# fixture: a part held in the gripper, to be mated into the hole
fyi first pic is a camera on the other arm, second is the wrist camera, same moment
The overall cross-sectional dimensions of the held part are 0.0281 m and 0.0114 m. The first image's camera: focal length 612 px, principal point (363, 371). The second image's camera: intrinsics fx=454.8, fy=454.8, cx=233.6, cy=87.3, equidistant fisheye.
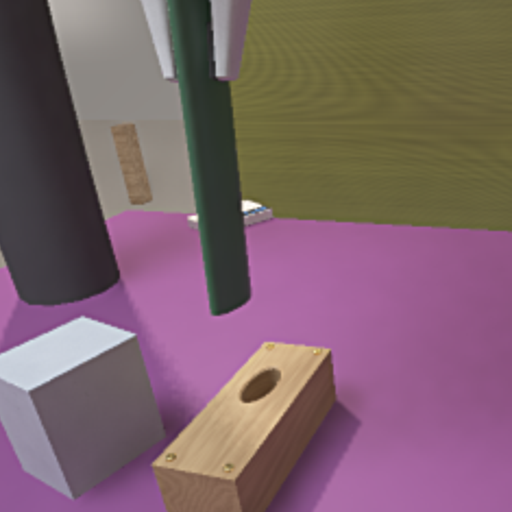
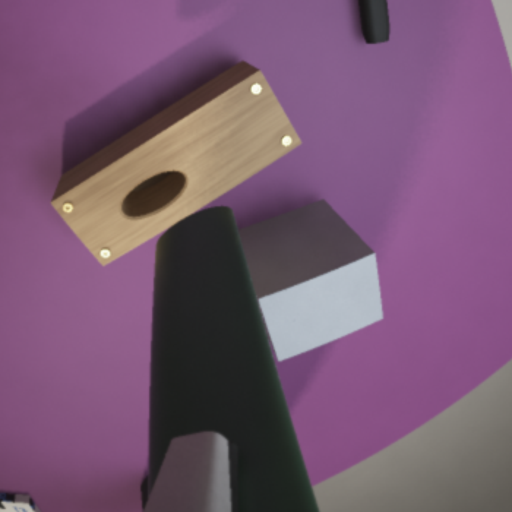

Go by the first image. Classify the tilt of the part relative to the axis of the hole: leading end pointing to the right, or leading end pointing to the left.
Left
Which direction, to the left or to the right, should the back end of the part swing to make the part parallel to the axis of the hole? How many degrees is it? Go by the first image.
4° left
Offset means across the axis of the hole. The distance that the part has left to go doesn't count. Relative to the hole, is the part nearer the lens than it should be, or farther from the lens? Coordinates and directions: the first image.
Nearer
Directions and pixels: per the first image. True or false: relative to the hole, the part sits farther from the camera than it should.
False
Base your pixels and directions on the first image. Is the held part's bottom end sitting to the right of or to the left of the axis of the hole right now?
Left
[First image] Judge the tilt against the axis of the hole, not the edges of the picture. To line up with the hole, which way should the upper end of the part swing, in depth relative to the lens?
Toward the lens
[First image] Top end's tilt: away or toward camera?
away
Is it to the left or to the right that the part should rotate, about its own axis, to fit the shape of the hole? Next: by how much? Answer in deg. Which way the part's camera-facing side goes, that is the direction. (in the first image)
1° right
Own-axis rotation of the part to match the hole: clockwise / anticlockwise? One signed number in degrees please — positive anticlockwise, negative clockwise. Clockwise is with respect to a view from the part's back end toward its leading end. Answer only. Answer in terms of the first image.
1
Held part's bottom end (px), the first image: (231, 303)
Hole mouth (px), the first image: (261, 383)
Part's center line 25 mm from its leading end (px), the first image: (224, 244)
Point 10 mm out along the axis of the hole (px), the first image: (258, 365)
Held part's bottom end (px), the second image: (193, 230)
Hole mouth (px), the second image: (153, 195)
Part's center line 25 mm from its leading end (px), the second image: (198, 276)
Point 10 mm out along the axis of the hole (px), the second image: (154, 205)
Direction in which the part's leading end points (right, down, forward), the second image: [-0.12, -0.20, 0.97]
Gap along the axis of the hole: 49.1 mm
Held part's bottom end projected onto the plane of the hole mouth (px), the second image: (179, 174)
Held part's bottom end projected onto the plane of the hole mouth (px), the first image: (250, 400)
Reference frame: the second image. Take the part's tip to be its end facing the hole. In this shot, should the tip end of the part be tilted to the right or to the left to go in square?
It should be tilted to the left.
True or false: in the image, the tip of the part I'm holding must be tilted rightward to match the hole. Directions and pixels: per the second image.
False
